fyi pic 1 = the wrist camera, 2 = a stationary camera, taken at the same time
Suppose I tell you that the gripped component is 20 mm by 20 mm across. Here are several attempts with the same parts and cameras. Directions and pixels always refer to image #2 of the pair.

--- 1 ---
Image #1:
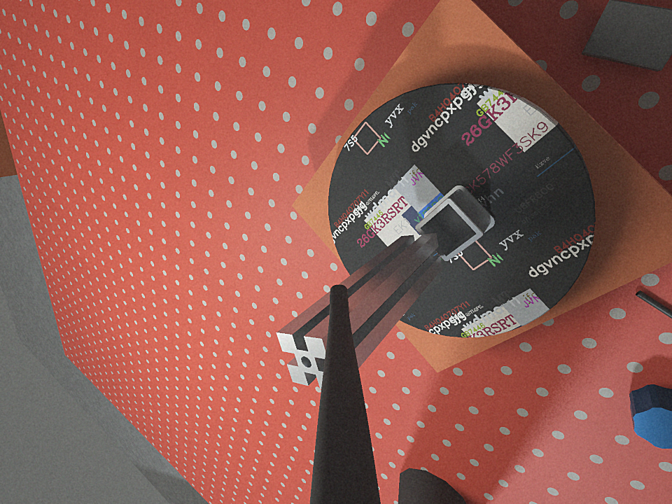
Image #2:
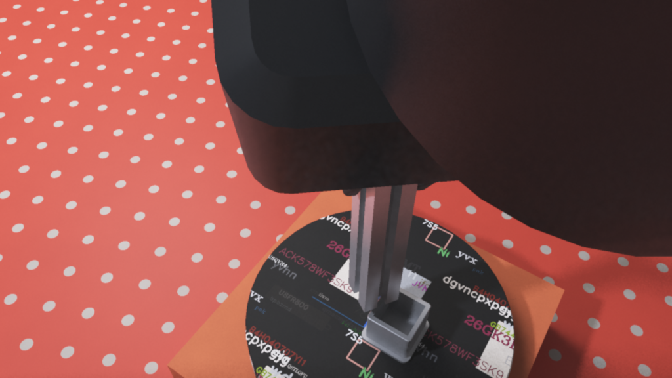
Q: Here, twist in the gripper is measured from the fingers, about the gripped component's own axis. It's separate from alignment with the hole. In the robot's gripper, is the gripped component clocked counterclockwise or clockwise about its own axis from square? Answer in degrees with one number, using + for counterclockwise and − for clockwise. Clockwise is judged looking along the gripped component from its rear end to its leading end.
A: 16
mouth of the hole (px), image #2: (399, 310)

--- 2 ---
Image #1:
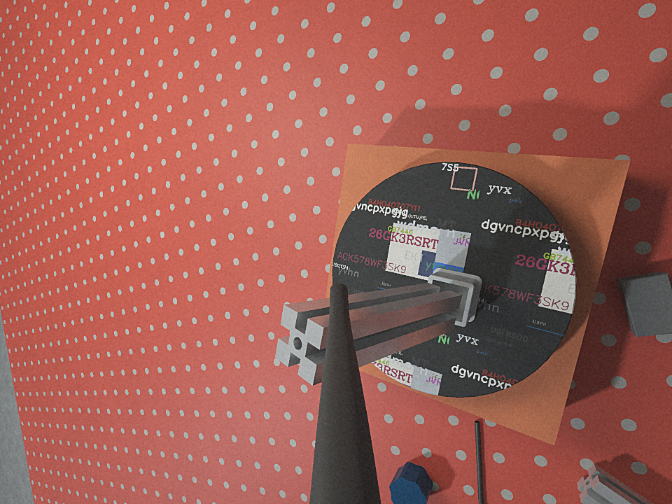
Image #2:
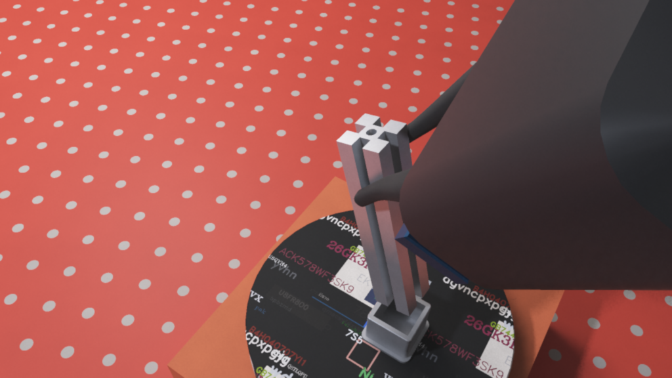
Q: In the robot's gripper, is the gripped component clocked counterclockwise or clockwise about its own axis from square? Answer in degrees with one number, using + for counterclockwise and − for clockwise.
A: 1
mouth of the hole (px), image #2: (399, 310)

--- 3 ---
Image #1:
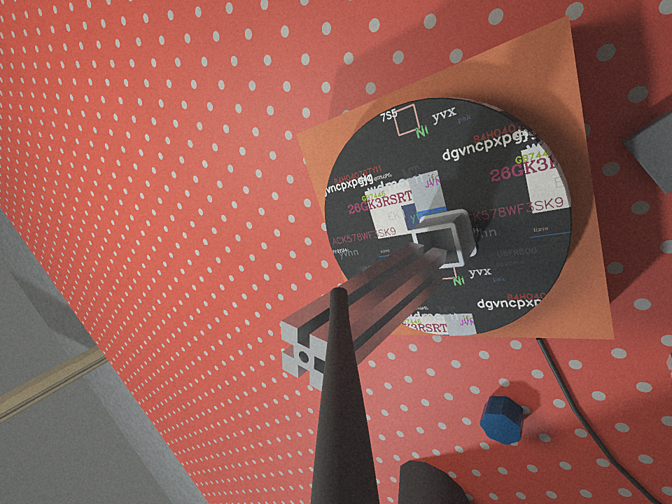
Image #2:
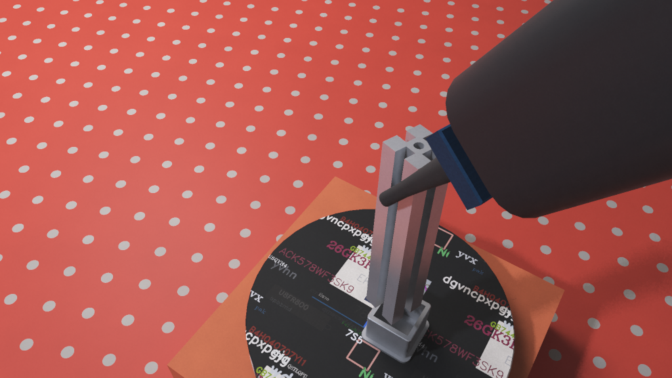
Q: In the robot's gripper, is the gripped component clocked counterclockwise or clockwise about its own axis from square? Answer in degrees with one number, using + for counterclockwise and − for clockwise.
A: 0
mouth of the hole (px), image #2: (399, 310)

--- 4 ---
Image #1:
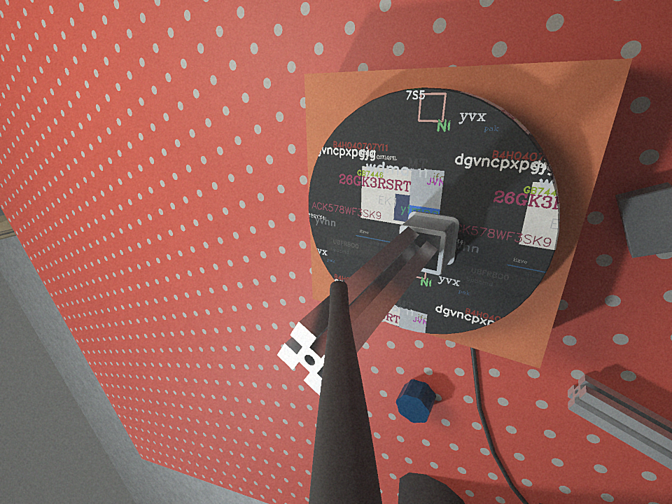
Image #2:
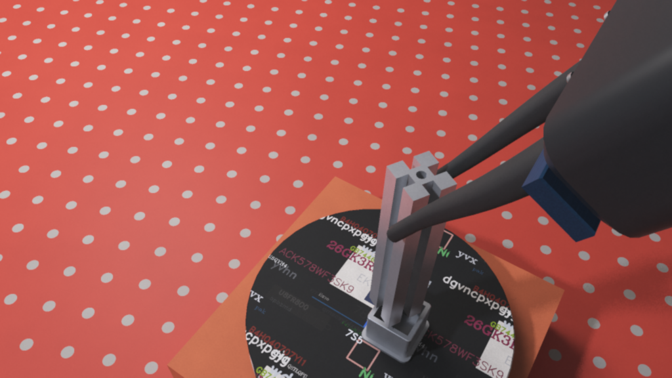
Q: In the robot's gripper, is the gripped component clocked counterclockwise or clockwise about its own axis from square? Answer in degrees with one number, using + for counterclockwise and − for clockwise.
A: -30
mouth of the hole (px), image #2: (399, 310)
